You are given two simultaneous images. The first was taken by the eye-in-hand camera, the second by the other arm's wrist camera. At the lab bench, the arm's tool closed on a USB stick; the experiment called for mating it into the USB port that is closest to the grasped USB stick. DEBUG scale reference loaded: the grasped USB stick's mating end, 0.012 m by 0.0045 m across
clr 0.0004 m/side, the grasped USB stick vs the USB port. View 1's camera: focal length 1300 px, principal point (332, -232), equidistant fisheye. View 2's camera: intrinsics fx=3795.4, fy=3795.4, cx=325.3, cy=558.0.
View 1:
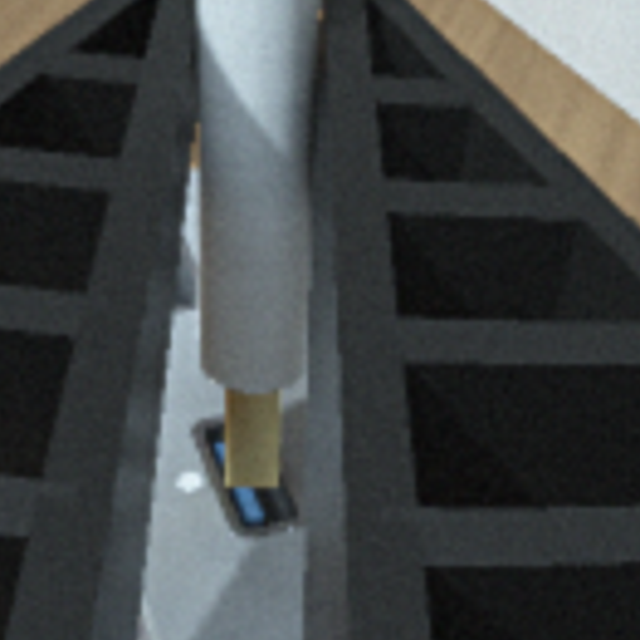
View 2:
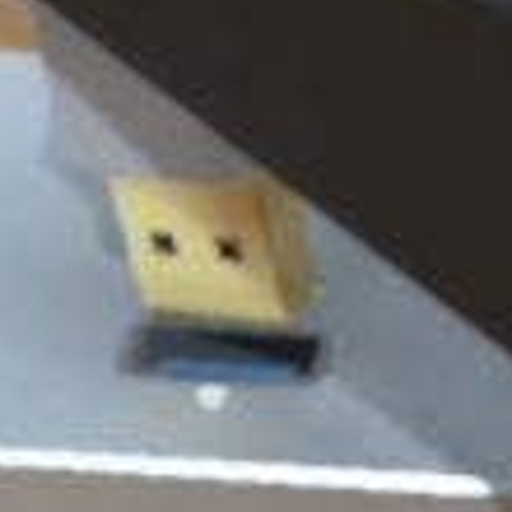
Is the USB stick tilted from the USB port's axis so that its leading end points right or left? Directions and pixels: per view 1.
Right

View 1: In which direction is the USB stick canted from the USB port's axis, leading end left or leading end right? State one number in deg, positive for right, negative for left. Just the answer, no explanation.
3

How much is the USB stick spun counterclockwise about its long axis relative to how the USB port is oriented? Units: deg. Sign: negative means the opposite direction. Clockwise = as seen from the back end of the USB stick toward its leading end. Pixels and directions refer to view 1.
-20

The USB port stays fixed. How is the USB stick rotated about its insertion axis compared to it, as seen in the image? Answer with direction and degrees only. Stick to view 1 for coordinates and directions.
clockwise 20 degrees

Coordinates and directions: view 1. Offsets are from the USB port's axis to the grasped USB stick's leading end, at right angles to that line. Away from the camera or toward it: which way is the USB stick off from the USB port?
toward

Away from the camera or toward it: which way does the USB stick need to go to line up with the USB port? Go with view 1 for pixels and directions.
away

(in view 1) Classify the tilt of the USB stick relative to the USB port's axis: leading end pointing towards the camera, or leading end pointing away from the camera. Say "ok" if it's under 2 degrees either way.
Towards

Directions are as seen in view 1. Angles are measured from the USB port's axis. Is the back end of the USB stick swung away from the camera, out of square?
Yes

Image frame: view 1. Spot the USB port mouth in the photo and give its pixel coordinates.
(249, 472)

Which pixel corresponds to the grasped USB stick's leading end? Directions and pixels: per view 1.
(254, 446)

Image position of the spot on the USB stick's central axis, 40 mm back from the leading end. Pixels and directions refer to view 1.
(259, 20)

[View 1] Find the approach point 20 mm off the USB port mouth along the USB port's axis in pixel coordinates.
(259, 315)

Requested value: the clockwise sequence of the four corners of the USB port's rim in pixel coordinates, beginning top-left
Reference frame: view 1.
(200, 428), (254, 417), (301, 518), (243, 531)

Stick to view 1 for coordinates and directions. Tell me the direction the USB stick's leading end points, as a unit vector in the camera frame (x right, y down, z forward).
[-0.03, 0.99, 0.15]

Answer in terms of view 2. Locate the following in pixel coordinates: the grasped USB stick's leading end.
(233, 299)

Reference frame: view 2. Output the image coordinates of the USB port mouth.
(226, 352)

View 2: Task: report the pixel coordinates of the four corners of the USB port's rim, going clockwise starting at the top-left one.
(143, 326), (323, 336), (311, 380), (128, 369)

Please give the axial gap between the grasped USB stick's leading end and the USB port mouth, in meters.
0.0045 m

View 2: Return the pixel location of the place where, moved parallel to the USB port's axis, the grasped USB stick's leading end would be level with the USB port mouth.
(236, 353)

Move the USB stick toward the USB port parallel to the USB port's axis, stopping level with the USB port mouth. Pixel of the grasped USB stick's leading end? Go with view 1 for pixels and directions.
(251, 478)

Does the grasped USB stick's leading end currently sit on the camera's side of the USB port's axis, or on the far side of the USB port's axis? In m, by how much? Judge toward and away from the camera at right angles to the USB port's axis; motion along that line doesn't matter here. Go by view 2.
Camera's side, 0.0001 m
